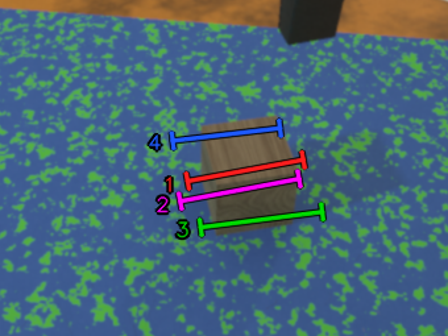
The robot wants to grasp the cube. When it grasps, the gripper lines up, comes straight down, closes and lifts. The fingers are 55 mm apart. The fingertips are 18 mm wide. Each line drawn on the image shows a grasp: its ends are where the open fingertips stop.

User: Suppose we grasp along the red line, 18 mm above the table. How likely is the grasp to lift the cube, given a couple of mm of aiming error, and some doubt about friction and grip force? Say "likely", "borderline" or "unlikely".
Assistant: likely
